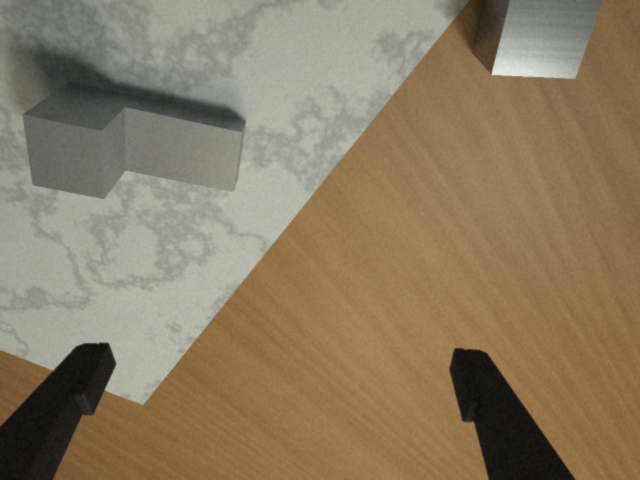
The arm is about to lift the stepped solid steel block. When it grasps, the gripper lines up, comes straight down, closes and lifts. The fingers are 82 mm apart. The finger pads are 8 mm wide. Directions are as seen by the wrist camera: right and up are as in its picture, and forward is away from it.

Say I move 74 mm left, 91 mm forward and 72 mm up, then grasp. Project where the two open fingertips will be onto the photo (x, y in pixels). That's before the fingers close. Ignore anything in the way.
(33, 138) and (221, 140)

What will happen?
It's held firmly, and lifts cleanly.
